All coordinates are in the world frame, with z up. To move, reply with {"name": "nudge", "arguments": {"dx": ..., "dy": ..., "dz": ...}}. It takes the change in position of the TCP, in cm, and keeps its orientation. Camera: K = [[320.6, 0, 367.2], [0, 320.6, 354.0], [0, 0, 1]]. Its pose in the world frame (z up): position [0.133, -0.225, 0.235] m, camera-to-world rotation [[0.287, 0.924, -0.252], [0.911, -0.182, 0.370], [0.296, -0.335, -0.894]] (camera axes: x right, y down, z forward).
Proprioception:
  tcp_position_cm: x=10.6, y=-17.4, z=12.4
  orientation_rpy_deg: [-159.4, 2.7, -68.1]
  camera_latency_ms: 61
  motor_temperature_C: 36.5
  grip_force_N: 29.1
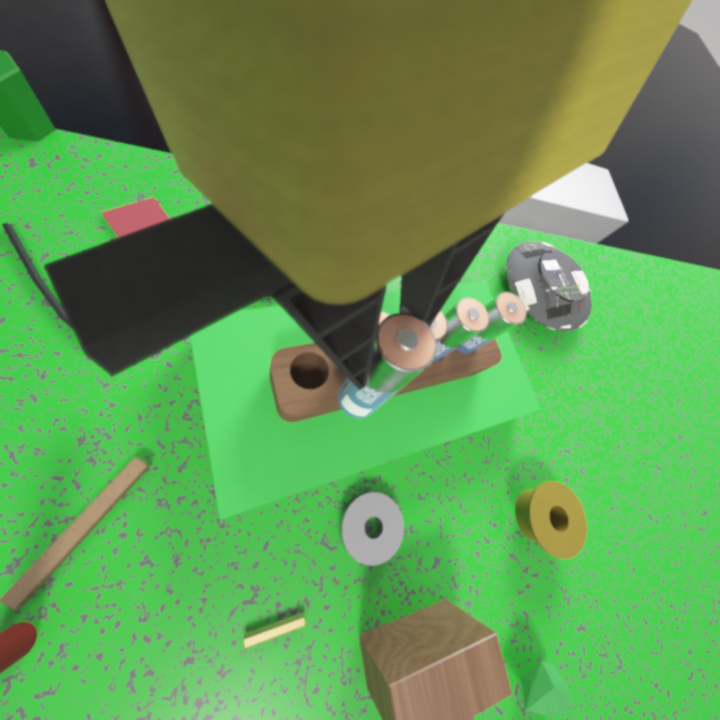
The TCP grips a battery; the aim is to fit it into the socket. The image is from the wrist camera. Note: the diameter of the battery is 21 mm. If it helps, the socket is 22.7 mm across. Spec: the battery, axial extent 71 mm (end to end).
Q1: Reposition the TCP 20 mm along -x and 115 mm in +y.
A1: {"name": "nudge", "arguments": {"dx": -2.0, "dy": 11.5, "dz": 0.0}}
